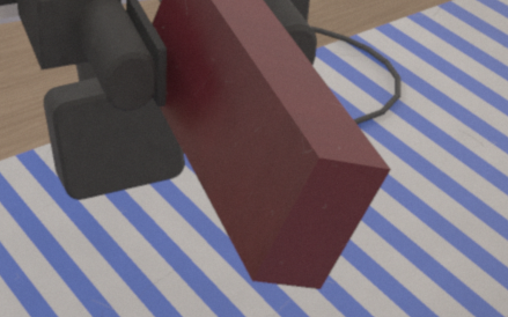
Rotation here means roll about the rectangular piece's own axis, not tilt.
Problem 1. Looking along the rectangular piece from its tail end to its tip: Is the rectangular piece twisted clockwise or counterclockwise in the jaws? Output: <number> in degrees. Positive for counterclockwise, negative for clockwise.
22
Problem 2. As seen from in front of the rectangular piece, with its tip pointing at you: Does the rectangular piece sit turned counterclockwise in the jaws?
no
